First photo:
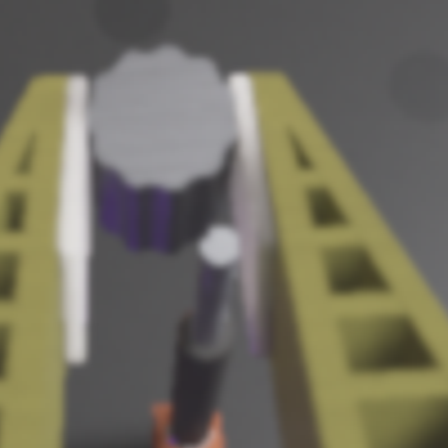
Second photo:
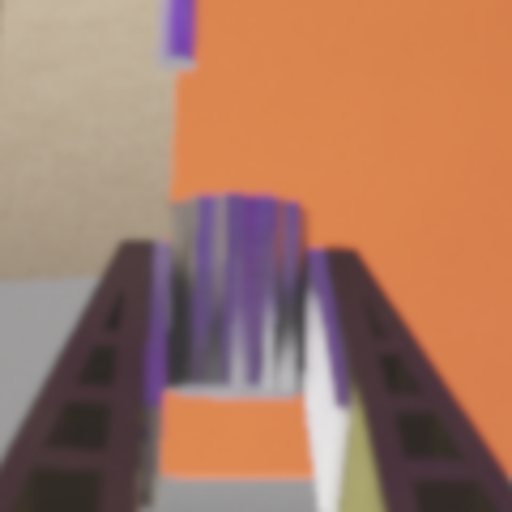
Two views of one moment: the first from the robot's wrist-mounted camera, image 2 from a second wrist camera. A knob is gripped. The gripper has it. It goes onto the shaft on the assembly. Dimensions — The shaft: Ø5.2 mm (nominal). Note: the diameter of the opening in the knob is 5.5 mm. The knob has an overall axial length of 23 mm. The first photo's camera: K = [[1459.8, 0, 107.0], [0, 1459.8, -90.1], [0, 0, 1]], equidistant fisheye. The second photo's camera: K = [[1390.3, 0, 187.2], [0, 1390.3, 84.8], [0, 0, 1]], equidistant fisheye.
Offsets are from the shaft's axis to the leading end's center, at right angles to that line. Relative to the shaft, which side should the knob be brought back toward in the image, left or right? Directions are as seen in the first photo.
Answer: Right

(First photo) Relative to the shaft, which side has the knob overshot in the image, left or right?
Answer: Left
